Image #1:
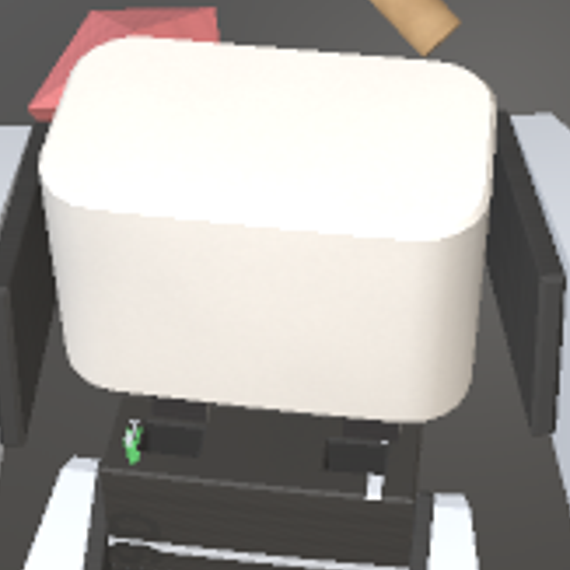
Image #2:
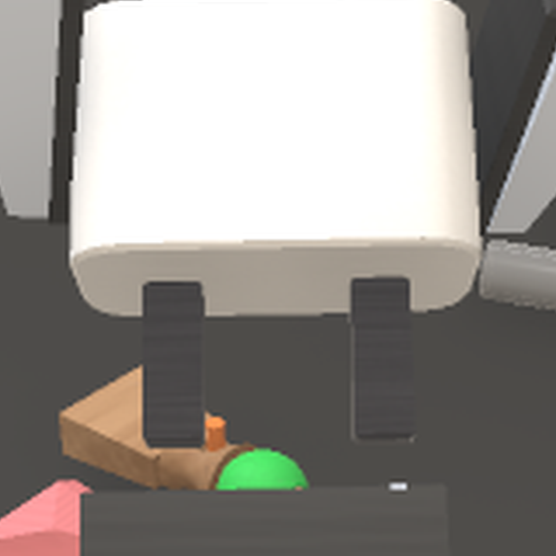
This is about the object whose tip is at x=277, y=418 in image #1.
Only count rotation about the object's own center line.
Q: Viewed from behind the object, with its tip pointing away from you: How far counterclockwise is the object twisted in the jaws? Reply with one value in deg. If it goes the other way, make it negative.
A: -9
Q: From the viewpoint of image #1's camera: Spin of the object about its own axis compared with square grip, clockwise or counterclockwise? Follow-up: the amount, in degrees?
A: Clockwise, 9°
